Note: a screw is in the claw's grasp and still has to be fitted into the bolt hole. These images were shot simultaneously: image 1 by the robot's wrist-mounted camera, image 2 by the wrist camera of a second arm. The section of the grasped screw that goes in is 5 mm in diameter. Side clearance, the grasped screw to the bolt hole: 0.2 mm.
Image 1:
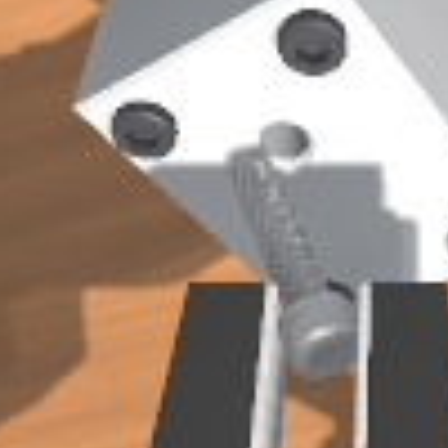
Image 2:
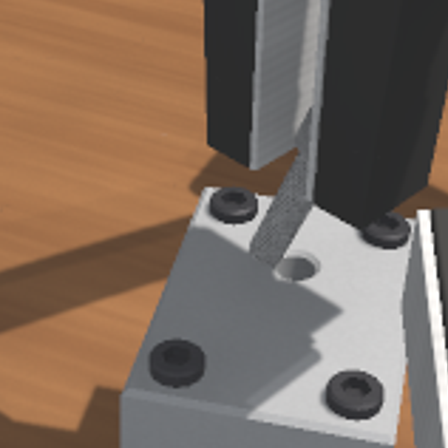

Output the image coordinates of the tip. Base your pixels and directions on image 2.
(265, 251)
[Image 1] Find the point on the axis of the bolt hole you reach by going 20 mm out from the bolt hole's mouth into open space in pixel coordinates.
(268, 286)
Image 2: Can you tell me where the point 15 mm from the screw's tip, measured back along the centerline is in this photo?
(304, 183)
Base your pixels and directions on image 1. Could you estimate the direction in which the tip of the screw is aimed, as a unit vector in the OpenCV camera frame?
[-0.36, -0.71, 0.61]
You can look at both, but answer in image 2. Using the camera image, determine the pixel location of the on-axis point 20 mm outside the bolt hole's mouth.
(308, 140)
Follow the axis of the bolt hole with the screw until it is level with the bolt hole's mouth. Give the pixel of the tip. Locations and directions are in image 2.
(265, 259)
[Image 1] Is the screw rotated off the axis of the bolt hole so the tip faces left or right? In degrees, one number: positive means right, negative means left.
-21
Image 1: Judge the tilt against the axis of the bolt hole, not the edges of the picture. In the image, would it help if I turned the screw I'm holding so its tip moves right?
Yes
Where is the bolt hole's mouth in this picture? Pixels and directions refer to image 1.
(283, 145)
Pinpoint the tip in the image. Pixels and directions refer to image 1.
(250, 168)
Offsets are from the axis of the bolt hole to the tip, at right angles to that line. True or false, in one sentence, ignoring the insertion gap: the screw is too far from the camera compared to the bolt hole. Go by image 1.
True, it is too far from the camera.
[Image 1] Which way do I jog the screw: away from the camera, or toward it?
toward
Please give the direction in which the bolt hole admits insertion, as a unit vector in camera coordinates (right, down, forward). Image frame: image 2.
[-0.05, 0.82, 0.57]
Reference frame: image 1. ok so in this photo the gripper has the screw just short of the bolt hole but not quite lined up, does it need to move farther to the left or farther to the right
farther to the right
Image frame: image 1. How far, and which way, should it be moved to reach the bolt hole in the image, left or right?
3.2 mm right
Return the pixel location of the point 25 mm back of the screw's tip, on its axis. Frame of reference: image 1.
(323, 339)
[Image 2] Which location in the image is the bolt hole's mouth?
(296, 264)
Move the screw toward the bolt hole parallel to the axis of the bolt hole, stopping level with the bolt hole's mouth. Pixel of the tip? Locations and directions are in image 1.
(251, 160)
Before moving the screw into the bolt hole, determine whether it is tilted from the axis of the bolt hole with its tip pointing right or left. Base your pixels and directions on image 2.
left
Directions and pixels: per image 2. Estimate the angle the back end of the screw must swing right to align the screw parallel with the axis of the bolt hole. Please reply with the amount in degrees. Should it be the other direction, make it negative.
-16
